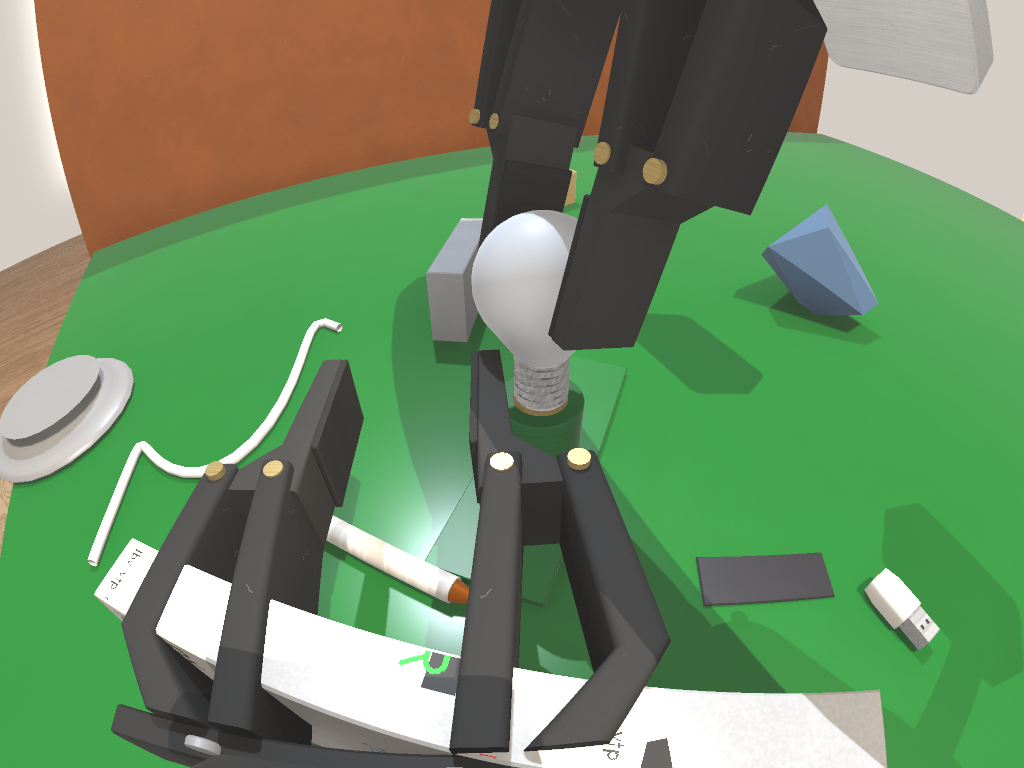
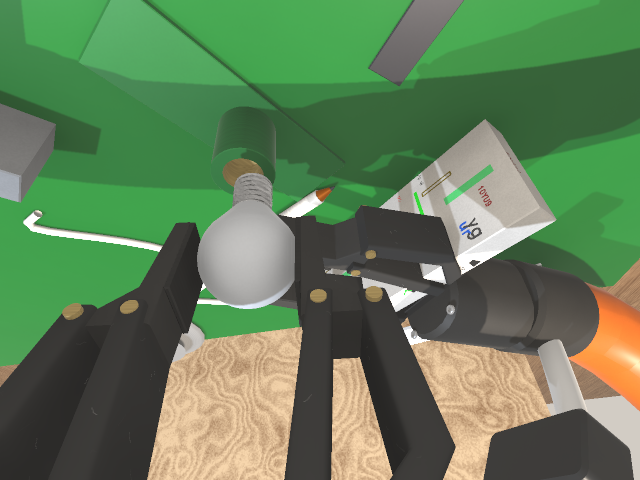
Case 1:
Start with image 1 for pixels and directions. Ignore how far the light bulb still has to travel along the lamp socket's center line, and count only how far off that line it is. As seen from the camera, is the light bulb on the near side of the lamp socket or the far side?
near

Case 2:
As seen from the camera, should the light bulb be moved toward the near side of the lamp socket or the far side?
far

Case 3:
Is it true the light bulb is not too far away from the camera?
Yes
